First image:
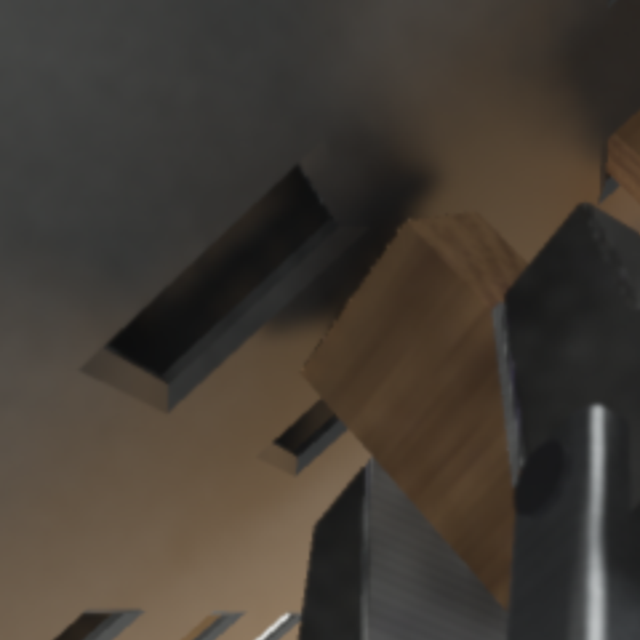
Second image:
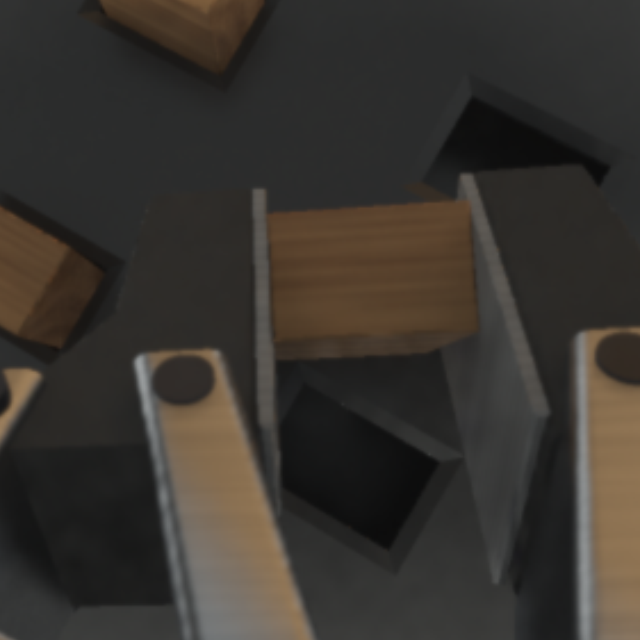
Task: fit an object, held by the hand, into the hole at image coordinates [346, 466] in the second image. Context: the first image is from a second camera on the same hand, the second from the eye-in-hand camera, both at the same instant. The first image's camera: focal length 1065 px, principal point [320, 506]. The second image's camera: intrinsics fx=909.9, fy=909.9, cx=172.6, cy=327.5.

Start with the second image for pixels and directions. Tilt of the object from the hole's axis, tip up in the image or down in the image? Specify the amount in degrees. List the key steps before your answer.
Tip at [347, 309]
30 mm back along its center line: [369, 273]
If it were straight, that would be at [369, 273]
The difference has a component of 0.0 px down in the image
At about 11.27 px/mm, that's 0.0 / 11.27 = 0.0 mm
Its rear end leans asin(0.0 / 30) = 0° that way
Final answer: 0°

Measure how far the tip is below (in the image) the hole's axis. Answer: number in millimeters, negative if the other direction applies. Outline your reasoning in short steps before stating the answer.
Tip at [347, 309], hole at [346, 466]
Gap along the axis ≈ 2.0 mm
Pushed straight in, it lands at [346, 311]
Its miss has a component of 155.0 px up in the image
Scale that way ≈ 8.23 px/mm
Offset = 155.0 / 8.23 = 18.8 mm
Final answer: -18.8

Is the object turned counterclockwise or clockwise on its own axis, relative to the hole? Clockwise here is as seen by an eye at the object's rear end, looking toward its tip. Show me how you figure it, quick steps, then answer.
Across its tip, its midline runs from [273, 313] to [421, 305]
Matched to the hole, that would run from [283, 274] to [412, 346]
So it's rolled about 33° counterclockwise
Final answer: counterclockwise
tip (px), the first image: [385, 290]
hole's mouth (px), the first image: [236, 292]
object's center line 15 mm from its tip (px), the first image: [498, 413]
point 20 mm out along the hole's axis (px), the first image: [407, 490]
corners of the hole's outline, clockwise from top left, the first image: [110, 357], [308, 172], [347, 235], [175, 393]
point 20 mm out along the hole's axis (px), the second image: [359, 479]
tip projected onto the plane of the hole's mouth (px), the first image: [370, 275]
